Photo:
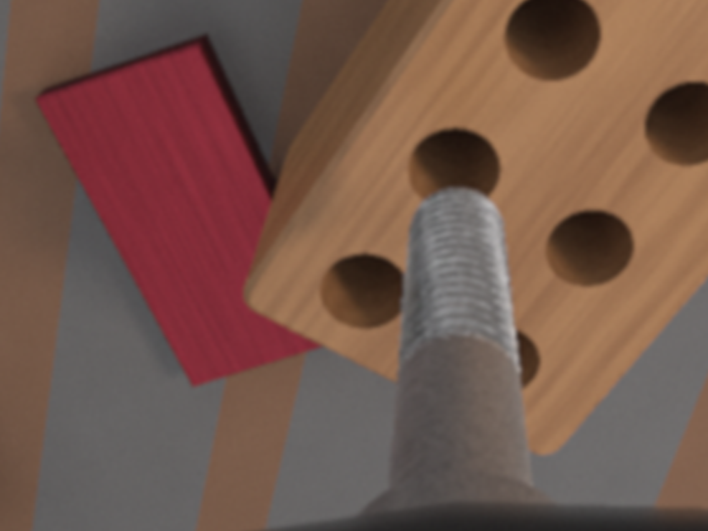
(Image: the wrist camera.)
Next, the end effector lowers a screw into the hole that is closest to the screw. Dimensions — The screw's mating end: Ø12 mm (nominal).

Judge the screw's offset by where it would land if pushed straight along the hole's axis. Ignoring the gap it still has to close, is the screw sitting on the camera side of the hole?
Yes

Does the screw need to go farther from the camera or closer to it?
Farther from the camera, by 1.2 mm.

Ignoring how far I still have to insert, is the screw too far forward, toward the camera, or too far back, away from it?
It's too far forward.

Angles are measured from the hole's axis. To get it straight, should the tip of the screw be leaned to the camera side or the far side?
Lean it 3° to the camera side.

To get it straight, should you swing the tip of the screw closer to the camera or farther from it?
closer

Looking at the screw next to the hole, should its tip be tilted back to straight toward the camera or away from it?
Its tip should be tilted back toward the camera.
